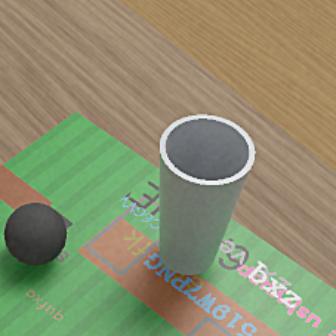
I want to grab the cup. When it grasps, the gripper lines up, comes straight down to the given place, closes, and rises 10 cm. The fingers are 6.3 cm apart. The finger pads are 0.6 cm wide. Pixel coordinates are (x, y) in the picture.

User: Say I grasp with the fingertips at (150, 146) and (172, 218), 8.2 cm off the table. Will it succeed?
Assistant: No
